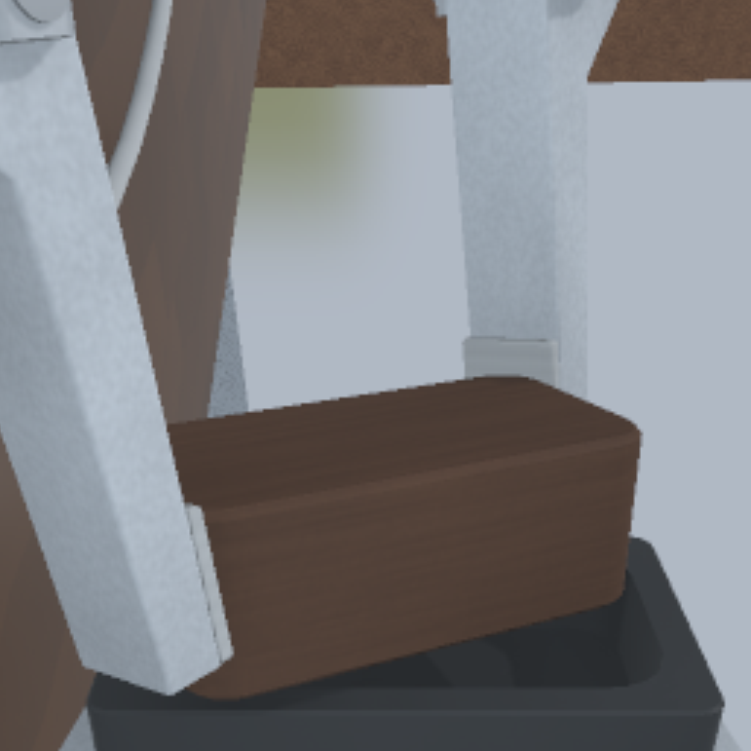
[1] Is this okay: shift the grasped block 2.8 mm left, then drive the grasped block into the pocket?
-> No. That move goes the wrong way. Tilt the grasped block's rear end 3 degrees closer to the camera, pivoting on its leading end. Turn it 26 degrees clockwise, as seen from its rear end. Move the grasped block 2.8 mm right. Then slide it straight in.

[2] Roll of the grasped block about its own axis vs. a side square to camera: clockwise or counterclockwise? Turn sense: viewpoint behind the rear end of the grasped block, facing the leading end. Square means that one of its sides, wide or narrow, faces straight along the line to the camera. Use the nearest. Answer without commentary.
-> counterclockwise

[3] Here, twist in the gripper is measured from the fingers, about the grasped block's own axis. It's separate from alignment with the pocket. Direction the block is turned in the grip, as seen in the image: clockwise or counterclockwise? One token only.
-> clockwise

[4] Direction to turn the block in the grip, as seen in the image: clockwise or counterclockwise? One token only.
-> counterclockwise

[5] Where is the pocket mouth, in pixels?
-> (402, 611)

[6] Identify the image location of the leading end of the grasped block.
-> (379, 601)

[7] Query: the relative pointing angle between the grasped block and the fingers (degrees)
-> 7 degrees

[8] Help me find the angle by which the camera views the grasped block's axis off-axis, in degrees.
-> 64 degrees

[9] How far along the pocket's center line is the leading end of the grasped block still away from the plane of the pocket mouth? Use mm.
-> 1.8 mm

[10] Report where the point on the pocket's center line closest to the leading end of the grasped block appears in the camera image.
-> (402, 599)

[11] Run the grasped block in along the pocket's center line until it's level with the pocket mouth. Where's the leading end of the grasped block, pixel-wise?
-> (378, 614)

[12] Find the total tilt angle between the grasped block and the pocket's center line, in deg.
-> 3 degrees
